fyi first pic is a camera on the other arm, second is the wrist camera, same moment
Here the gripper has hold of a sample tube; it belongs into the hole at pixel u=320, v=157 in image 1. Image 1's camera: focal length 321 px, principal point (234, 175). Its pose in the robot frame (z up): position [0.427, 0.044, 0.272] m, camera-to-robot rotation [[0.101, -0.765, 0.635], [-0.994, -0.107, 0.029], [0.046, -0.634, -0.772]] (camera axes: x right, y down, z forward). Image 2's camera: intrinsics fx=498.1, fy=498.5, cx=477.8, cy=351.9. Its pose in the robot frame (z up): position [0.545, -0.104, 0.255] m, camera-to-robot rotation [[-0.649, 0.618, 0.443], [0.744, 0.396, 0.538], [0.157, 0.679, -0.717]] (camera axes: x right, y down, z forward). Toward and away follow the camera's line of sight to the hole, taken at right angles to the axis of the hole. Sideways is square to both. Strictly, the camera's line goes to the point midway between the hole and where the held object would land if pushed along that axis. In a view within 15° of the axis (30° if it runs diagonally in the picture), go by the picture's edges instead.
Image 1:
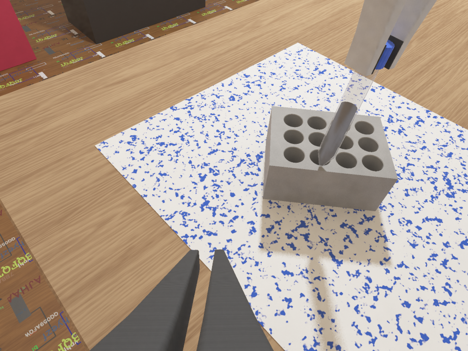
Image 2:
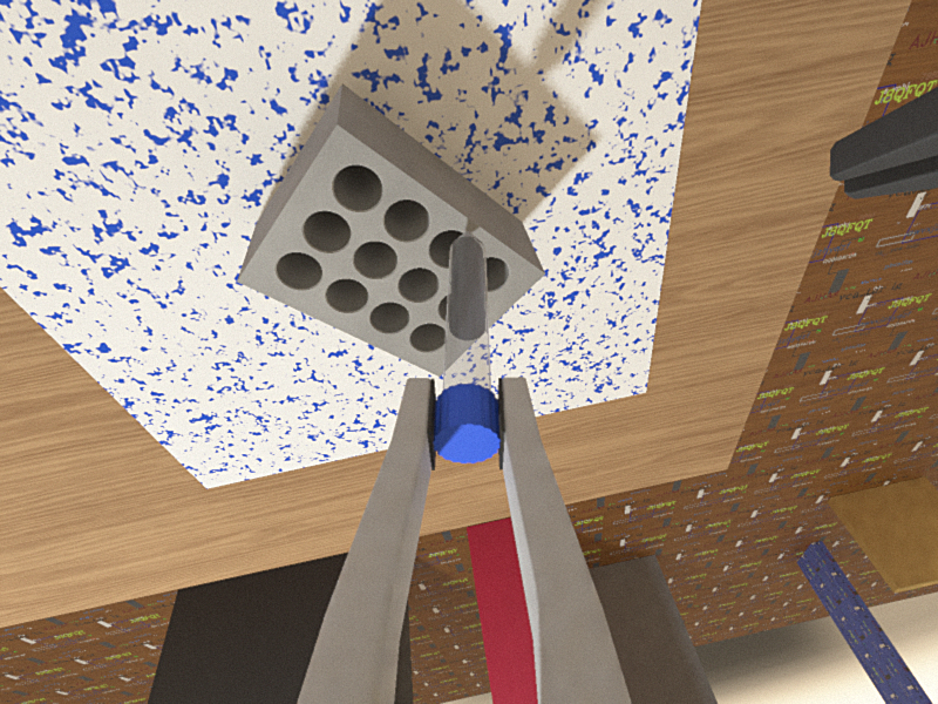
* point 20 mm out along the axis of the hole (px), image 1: (326, 140)
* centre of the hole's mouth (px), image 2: (450, 249)
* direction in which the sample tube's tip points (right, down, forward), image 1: [-0.16, 0.70, 0.70]
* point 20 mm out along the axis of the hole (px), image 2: (456, 277)
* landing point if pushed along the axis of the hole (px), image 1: (320, 166)
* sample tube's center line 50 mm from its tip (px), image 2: (467, 314)
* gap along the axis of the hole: 1.8 mm
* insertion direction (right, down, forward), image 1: [-0.05, 0.63, 0.77]
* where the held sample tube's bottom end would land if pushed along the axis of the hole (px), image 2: (467, 232)
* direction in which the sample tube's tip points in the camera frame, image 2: [-0.01, -0.70, 0.72]
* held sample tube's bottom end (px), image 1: (321, 164)
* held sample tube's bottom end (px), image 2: (467, 235)
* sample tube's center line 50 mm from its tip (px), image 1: (345, 113)

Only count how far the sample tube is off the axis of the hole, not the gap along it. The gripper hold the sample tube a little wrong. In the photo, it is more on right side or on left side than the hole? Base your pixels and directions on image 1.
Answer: Right side

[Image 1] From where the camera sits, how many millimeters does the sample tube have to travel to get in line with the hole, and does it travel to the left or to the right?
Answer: 2.7 mm, to the left

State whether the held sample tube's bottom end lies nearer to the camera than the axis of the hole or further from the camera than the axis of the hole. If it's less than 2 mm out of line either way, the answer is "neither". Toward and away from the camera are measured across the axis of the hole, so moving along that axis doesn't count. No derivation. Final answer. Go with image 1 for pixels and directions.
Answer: nearer

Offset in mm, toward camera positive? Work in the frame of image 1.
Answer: 9.7 mm

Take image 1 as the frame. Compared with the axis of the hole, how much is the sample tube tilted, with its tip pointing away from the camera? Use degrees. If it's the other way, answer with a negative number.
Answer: -8

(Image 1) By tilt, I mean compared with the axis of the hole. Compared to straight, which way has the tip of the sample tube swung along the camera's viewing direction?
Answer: Toward the camera

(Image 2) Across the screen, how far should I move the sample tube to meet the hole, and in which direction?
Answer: 8.2 mm to the left
